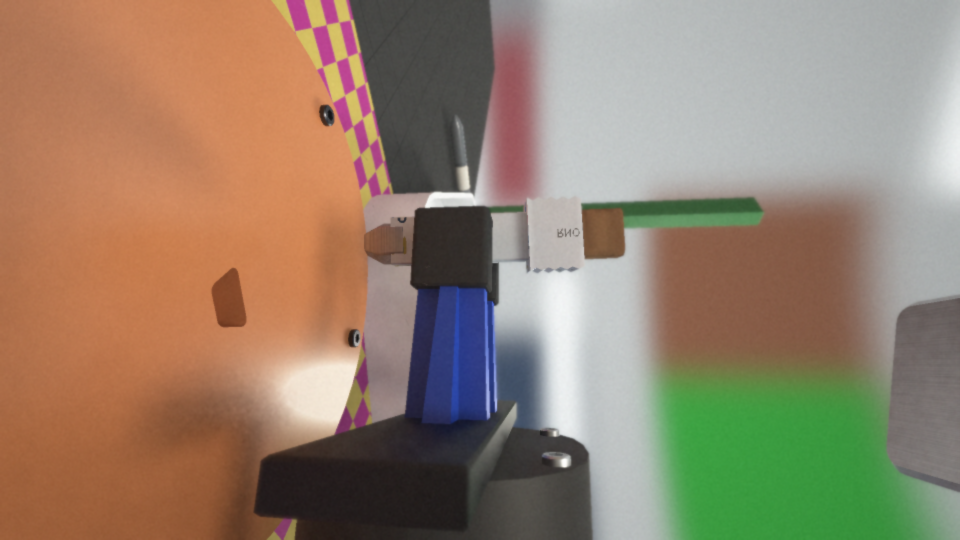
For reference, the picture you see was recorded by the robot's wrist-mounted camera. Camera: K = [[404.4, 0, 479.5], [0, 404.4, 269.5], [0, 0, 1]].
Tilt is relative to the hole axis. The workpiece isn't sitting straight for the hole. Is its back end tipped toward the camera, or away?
Away

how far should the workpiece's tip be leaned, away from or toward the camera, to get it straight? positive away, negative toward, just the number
+7°

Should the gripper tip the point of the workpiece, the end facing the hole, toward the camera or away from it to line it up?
Away from it

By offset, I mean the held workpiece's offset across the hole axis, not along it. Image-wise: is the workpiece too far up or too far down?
Too far up

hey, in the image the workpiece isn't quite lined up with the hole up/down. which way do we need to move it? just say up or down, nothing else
down

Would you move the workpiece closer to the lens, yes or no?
Yes

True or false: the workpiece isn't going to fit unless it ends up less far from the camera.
True

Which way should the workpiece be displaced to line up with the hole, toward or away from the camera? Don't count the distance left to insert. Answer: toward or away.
toward
